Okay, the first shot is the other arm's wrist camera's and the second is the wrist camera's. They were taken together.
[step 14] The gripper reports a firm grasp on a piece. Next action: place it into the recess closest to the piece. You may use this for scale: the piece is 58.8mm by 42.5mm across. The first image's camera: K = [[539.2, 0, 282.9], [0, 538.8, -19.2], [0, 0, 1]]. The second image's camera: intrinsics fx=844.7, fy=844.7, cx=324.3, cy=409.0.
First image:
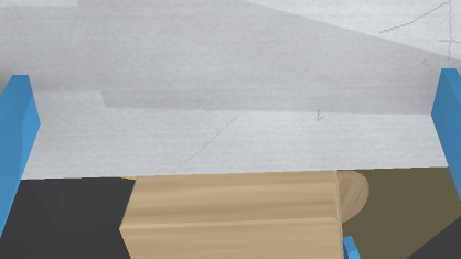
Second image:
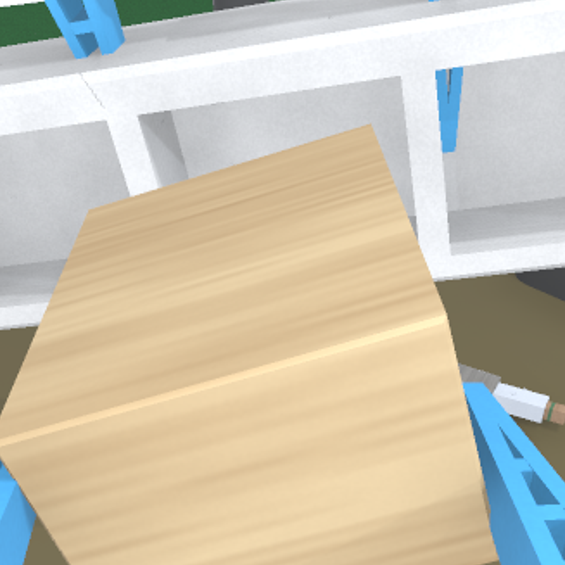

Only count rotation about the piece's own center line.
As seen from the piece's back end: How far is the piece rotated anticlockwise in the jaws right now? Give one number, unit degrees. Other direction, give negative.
+17
